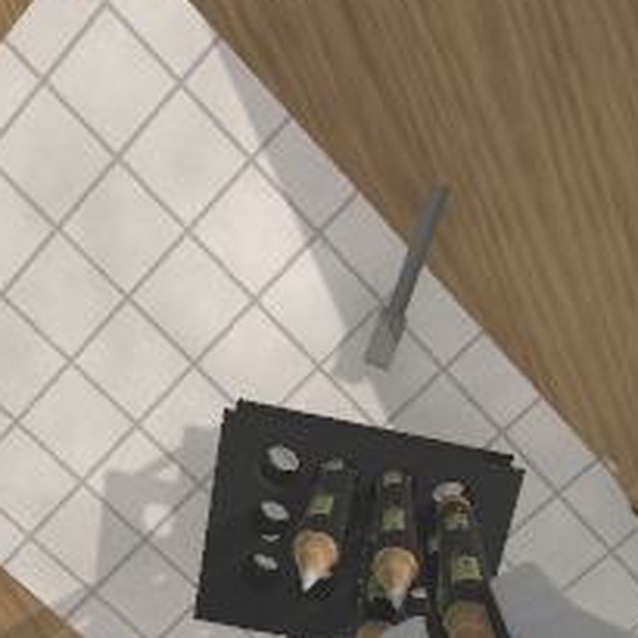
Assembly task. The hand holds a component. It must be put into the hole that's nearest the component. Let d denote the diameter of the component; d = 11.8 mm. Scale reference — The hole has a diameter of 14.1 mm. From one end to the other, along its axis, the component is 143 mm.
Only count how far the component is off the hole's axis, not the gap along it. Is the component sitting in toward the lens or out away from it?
out
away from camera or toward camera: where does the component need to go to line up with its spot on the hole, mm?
toward camera, 2.6 mm
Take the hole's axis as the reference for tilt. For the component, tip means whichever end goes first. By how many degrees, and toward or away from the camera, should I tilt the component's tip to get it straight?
6 degrees, toward the camera.
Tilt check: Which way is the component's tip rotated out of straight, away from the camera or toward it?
The tip is rotated 6° away from the camera.
